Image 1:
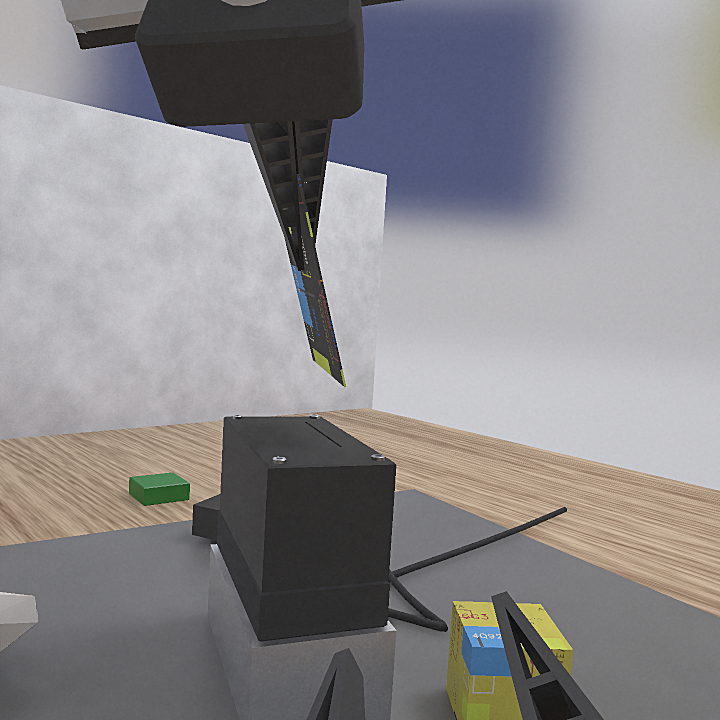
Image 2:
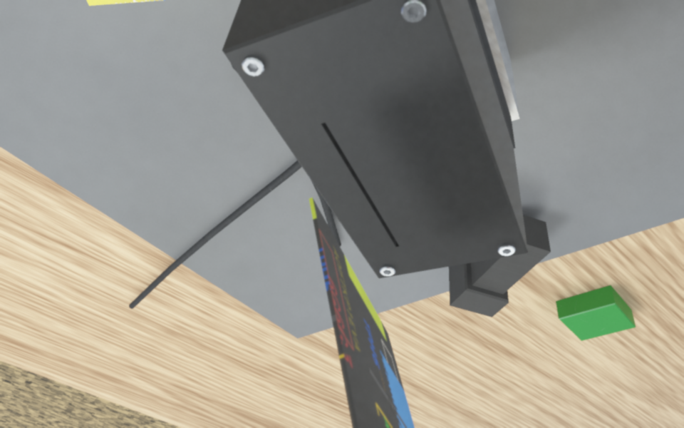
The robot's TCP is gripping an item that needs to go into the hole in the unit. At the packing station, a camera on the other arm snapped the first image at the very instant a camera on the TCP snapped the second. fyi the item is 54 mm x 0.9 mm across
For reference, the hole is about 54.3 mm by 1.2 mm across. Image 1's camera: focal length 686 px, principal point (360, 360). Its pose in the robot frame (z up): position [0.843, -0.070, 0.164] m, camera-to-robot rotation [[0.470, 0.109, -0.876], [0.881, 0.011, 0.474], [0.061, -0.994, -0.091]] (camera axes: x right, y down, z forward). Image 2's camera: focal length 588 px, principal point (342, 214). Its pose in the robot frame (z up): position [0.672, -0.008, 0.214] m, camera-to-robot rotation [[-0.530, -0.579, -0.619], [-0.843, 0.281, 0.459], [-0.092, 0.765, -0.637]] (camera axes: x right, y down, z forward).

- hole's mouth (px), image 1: (322, 433)
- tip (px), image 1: (328, 372)
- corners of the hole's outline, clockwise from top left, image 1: (305, 422), (307, 422), (342, 446), (339, 446)
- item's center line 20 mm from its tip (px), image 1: (318, 329)
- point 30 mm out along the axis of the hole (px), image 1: (326, 367)
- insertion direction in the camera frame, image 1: [-0.06, 0.99, 0.09]
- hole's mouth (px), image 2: (364, 191)
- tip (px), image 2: (352, 272)
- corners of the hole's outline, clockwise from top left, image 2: (322, 126), (327, 125), (398, 244), (394, 245)
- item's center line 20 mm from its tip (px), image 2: (367, 333)
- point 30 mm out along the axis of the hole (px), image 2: (356, 280)
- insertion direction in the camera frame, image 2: [0.09, -0.77, 0.64]
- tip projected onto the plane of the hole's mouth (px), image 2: (360, 192)
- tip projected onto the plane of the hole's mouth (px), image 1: (324, 433)

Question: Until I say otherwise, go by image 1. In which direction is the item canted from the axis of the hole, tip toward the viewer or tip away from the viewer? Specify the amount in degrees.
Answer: away, 10°

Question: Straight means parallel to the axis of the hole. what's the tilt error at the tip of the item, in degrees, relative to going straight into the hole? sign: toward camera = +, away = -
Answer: -10°

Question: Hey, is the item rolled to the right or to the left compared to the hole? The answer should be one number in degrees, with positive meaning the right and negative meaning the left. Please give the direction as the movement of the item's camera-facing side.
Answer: -3

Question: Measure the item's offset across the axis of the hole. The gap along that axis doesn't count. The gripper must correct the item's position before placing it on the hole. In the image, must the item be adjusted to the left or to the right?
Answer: To the left

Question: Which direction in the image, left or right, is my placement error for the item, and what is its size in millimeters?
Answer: Right, 1 mm

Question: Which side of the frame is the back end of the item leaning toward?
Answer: Left

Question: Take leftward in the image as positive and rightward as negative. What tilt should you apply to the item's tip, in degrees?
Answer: 15°

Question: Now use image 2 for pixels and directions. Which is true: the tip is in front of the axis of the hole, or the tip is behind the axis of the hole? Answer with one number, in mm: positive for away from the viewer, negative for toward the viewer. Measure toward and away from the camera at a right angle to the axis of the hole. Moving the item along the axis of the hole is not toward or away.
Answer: 0

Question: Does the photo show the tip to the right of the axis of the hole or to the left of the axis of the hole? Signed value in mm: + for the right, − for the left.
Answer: -1

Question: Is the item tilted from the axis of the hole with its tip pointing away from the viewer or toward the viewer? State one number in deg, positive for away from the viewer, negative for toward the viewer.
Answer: 13
